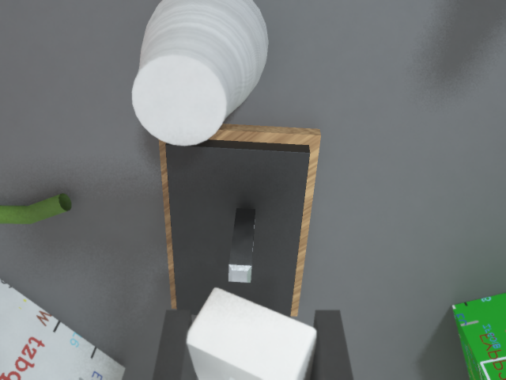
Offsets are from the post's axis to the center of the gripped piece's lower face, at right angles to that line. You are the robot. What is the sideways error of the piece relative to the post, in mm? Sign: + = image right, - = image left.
+7.4 mm
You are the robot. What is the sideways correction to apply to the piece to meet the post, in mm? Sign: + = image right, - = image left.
-7.4 mm
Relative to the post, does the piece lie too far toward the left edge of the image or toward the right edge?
It lies too far toward the right edge.
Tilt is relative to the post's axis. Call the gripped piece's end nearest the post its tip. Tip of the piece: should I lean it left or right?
Left.
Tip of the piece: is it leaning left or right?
Right.
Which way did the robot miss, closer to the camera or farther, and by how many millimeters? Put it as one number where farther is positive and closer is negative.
-1.9 mm
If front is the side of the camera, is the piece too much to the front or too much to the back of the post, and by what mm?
Too much to the front, 1.9 mm.
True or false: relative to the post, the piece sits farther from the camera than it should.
False
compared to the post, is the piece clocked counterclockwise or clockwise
counterclockwise
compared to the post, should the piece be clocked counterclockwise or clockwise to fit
clockwise
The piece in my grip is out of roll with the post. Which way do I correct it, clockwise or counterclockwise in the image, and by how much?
Clockwise, by 2.4°.
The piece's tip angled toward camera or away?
toward
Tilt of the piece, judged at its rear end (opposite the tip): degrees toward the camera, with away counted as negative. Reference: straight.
-19.2°
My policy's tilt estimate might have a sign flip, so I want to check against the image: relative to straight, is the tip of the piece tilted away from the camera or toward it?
The tip is tilted toward the camera.
